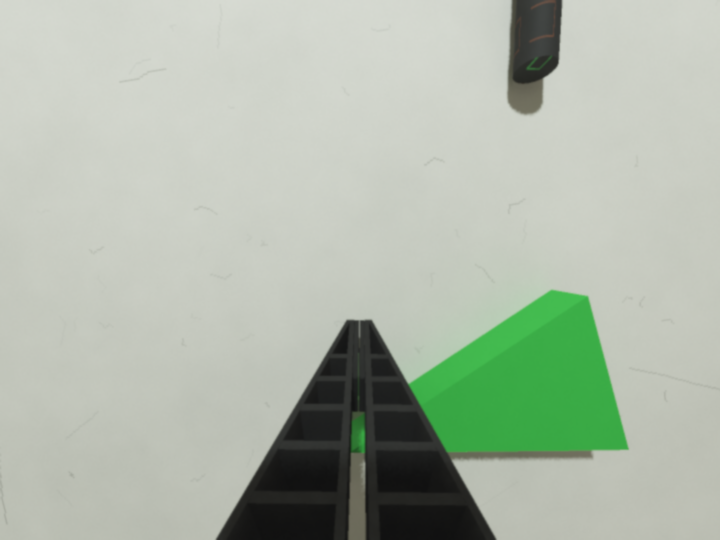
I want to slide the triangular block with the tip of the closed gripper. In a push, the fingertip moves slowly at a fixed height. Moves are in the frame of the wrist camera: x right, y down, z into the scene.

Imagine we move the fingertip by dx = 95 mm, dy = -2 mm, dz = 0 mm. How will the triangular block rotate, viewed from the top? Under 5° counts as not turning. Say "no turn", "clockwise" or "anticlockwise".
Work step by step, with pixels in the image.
The push goes from [359, 335] to [574, 331].
In the image, it goes mostly right.
The center of mass is at [507, 388].
The push's line passes above the center of mass.
Pushing right, above the center of mass, turns it clockwise.
Answer: clockwise

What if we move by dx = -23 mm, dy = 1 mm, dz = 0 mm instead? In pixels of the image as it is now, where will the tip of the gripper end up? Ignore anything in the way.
[307, 338]

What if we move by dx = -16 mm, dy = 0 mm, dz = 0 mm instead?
[323, 335]

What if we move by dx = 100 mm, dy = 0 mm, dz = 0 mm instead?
[586, 335]
